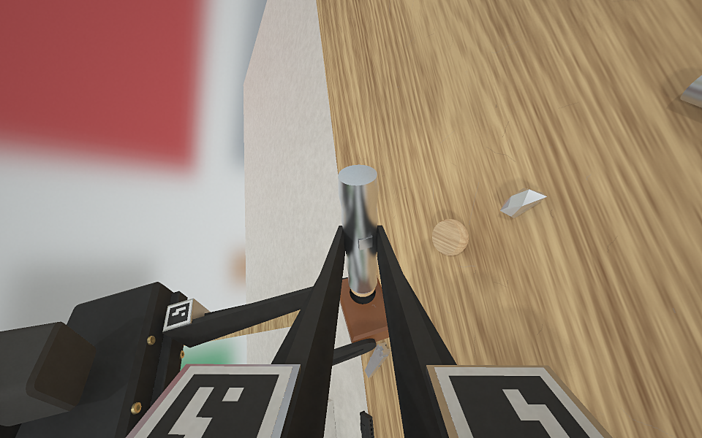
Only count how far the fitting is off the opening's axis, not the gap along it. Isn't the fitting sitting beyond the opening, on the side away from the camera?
Yes

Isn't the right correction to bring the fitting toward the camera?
Yes

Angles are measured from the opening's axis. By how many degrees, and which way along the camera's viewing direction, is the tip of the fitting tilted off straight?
6° toward the camera

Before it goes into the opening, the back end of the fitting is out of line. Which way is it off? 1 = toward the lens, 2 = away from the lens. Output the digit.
2
